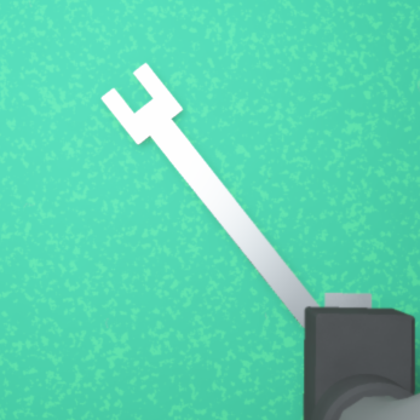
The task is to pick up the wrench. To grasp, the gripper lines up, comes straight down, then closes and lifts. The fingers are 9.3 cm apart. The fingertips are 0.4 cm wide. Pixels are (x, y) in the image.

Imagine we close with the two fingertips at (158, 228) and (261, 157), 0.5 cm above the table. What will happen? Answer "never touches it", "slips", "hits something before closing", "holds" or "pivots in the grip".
holds
